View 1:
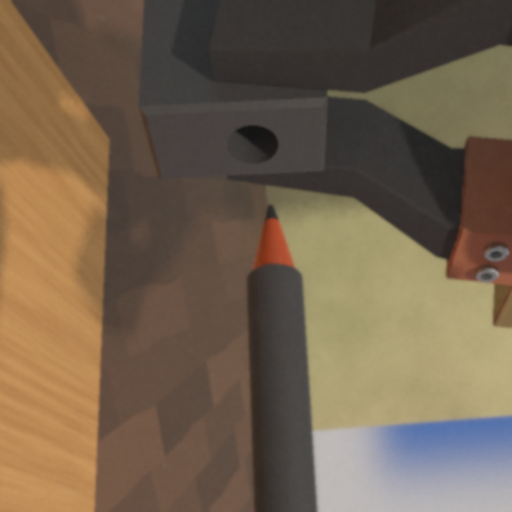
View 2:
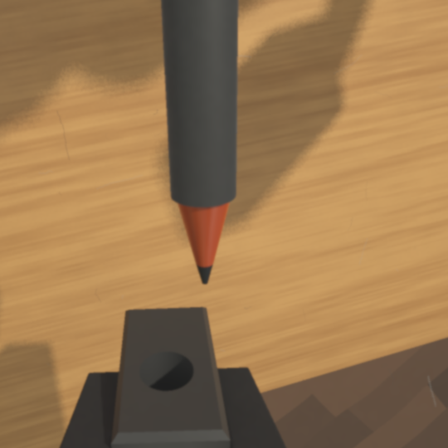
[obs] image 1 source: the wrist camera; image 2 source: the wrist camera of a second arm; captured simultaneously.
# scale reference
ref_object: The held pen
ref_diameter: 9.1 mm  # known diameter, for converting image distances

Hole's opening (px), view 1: (253, 145)
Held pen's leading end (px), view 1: (270, 205)
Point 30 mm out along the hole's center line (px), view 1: (256, 283)
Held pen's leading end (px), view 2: (204, 282)
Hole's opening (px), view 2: (166, 370)
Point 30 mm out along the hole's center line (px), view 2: (159, 212)
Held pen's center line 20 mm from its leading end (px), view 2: (202, 156)
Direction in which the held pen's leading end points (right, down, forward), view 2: [0.06, 0.92, 0.38]
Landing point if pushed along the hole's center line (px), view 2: (205, 382)
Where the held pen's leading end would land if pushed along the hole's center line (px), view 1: (267, 116)

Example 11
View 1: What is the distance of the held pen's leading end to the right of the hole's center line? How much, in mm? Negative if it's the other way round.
+2.9

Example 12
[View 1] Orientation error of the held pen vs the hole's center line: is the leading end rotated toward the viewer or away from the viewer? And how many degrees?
1° toward

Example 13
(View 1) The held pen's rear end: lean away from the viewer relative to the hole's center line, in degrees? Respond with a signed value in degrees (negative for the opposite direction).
+1

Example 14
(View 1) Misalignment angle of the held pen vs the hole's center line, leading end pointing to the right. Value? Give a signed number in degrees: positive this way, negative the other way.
-1

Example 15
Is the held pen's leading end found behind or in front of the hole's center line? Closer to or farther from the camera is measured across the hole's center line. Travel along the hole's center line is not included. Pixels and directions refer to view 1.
In front

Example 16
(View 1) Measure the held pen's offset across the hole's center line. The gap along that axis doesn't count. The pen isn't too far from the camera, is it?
No, it isn't.
